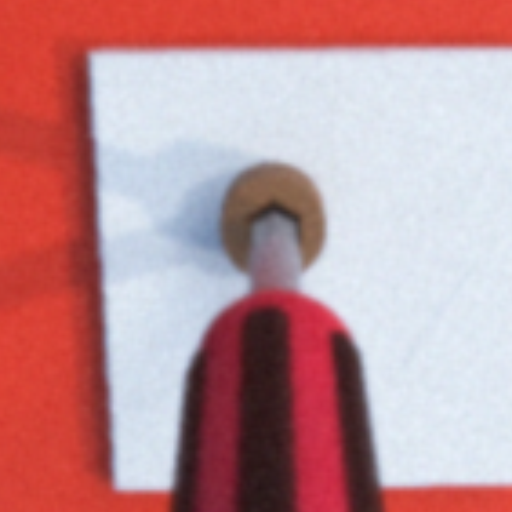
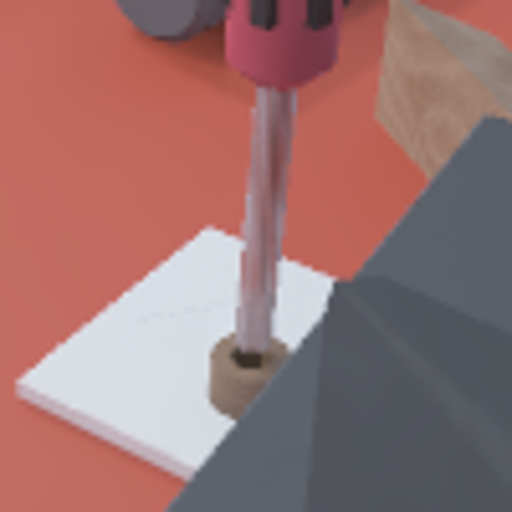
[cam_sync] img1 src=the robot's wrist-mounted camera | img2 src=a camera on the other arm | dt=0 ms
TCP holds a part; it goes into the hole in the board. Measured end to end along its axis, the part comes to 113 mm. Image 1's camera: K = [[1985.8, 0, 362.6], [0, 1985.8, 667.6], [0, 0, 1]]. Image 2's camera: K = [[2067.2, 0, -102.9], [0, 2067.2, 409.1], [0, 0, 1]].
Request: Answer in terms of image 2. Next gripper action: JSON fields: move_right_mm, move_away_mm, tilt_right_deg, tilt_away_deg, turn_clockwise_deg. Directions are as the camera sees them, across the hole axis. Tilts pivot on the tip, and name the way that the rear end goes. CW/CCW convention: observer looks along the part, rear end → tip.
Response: {"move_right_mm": 0.1, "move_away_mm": -0.1, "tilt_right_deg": 0, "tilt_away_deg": 0, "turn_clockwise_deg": 0}
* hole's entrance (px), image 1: (273, 230)
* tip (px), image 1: (274, 236)
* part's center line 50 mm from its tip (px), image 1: (278, 394)
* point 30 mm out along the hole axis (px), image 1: (275, 312)
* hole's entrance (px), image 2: (251, 356)
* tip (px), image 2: (252, 343)
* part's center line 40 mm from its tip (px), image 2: (277, 82)
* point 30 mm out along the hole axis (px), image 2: (269, 167)
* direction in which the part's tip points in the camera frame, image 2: [0.03, 0.77, 0.64]
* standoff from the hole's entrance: 0.002 m
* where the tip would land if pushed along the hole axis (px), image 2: (251, 355)
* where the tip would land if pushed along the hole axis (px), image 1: (274, 231)
